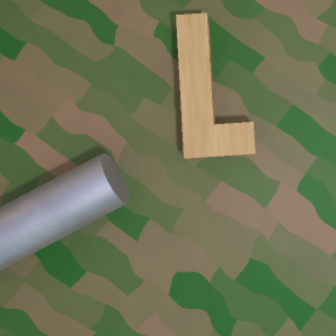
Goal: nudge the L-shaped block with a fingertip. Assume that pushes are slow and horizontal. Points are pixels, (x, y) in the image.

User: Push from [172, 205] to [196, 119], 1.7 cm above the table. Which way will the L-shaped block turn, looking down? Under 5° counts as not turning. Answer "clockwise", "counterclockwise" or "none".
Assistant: none

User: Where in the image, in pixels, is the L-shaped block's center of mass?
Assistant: [205, 97]

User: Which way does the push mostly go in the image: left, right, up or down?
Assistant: up
